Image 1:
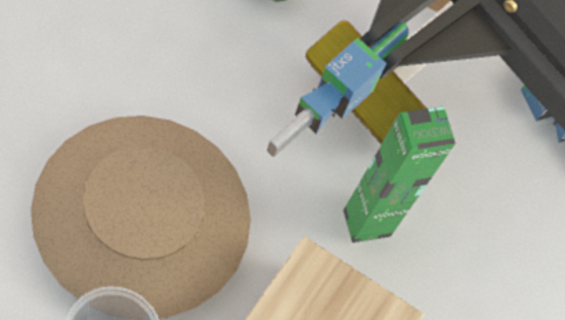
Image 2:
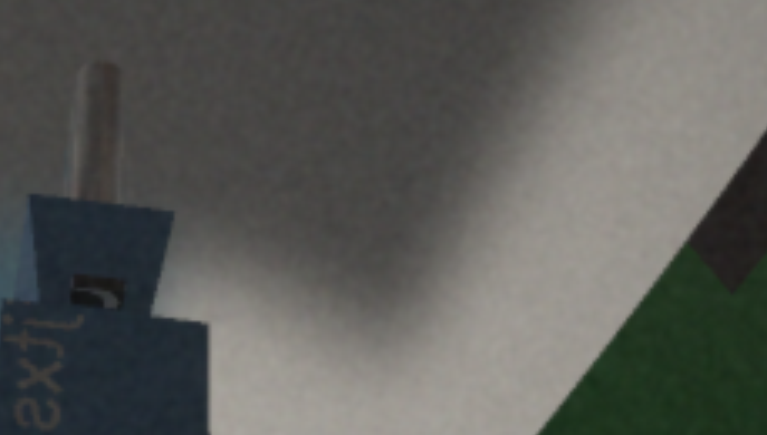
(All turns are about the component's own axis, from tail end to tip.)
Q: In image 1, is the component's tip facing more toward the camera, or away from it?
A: Toward
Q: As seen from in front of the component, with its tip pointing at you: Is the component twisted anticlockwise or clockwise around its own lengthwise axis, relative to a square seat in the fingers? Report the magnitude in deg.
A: Anticlockwise, 7 deg
